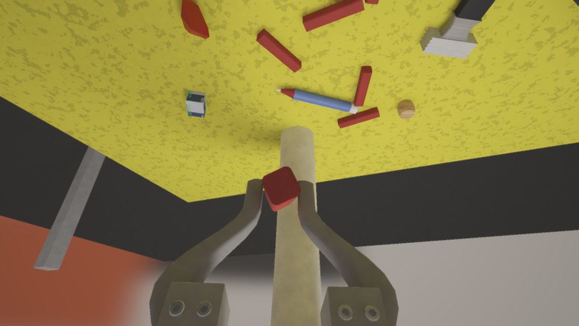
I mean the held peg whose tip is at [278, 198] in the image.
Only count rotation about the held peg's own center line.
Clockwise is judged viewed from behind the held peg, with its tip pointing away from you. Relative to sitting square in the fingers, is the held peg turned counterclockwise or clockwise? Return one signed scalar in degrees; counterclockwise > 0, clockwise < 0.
+28
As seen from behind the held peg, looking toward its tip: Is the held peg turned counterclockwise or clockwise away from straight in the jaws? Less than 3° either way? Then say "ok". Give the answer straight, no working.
Counterclockwise
